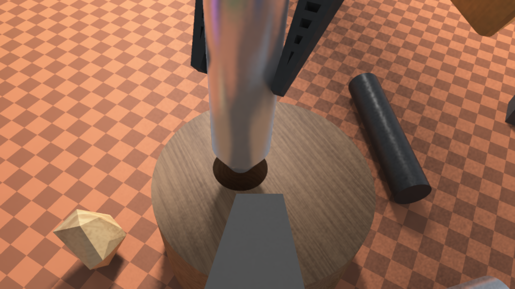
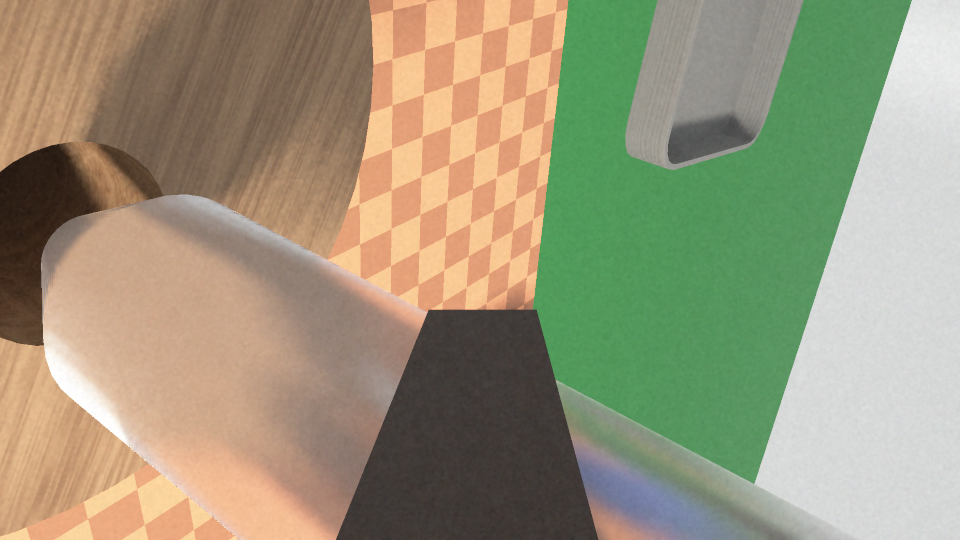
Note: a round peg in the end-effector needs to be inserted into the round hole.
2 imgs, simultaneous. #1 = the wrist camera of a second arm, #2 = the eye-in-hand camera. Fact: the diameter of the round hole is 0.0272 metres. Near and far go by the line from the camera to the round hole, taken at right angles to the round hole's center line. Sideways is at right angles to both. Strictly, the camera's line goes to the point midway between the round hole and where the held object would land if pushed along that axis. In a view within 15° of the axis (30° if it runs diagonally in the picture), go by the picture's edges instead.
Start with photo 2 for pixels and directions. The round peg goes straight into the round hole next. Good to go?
Yes. It's lined up and straight, so guide it straight in.
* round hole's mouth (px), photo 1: (240, 167)
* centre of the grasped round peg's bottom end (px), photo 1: (240, 163)
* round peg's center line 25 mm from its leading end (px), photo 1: (241, 130)
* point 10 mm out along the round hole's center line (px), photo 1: (240, 155)
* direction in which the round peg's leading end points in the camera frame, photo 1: [-0.06, 0.63, 0.78]
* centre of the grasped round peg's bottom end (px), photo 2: (85, 255)
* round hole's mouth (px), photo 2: (71, 246)
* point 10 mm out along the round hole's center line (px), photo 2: (116, 276)
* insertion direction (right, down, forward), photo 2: [-0.78, -0.37, 0.51]
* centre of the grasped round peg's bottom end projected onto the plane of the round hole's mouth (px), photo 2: (71, 246)
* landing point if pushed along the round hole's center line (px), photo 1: (240, 167)
